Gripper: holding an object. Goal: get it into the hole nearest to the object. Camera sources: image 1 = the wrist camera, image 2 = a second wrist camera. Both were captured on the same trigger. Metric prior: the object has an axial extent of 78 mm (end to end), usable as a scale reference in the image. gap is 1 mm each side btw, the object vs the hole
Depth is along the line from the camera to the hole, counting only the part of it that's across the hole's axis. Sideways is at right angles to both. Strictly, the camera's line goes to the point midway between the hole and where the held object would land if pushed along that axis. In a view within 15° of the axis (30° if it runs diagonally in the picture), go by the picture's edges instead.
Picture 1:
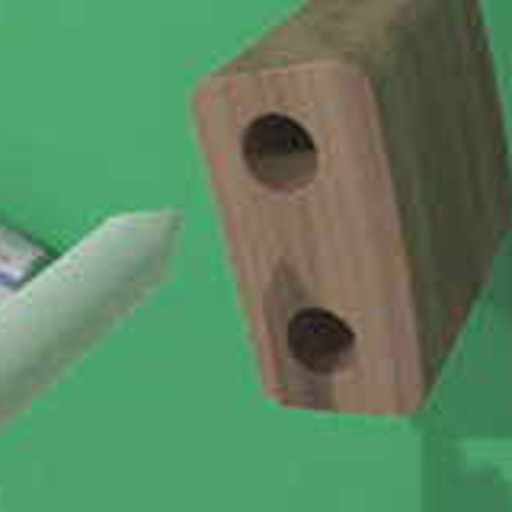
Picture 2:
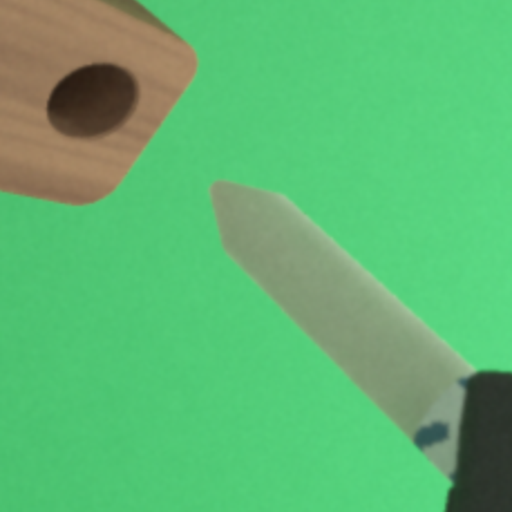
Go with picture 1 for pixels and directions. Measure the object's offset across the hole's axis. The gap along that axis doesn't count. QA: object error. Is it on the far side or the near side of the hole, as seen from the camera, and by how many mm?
Far side, 0.7 mm
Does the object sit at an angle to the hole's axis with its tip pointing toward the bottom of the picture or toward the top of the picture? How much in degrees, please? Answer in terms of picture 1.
0°
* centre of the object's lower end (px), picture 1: (173, 218)
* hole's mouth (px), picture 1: (278, 155)
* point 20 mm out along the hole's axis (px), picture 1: (204, 227)
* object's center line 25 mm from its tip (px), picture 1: (34, 337)
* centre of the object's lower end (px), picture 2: (217, 187)
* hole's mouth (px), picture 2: (94, 102)
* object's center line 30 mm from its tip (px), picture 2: (388, 351)
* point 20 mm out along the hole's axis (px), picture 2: (182, 190)
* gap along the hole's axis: 22.0 mm
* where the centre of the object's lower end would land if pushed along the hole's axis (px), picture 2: (119, 93)
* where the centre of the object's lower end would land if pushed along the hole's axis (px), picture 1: (259, 140)
